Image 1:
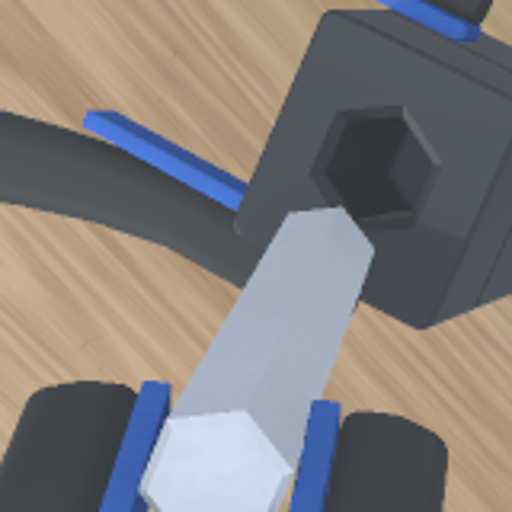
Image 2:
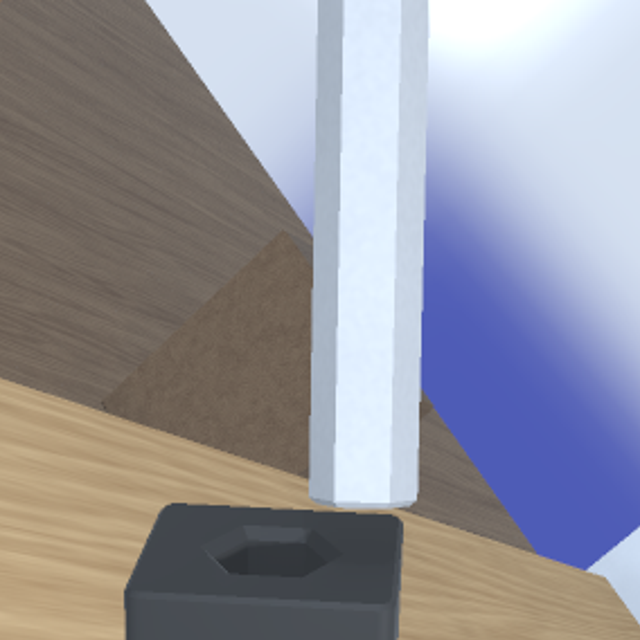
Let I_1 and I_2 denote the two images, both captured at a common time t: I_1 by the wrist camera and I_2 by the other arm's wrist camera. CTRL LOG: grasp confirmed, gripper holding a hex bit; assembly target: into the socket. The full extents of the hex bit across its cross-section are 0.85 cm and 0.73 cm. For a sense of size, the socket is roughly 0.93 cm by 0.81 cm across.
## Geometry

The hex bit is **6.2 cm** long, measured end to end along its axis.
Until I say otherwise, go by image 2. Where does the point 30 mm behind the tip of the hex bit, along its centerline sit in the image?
(371, 115)
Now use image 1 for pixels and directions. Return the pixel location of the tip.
(322, 254)
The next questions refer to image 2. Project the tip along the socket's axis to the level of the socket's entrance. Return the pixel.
(361, 554)
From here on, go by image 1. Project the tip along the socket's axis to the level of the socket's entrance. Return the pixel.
(341, 249)
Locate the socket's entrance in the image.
(375, 169)
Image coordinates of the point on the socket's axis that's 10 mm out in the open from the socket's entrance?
(331, 177)
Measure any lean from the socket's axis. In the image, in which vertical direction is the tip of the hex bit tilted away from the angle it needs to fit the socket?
Up
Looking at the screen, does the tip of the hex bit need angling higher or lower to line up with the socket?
Lower
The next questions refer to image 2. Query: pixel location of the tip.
(363, 504)
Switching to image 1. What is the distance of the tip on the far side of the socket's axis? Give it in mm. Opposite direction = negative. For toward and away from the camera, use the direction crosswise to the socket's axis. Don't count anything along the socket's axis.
4
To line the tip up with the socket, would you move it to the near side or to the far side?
Near side
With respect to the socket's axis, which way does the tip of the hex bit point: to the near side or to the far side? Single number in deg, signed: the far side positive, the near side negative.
14
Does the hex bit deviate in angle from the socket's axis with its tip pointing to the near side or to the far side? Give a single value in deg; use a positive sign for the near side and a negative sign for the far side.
-14
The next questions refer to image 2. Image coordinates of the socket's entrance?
(271, 550)
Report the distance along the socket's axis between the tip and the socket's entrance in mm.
4 mm
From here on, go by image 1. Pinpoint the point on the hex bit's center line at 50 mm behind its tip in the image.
(243, 422)
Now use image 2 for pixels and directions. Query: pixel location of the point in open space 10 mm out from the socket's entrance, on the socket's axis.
(273, 431)
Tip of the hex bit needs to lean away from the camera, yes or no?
Yes
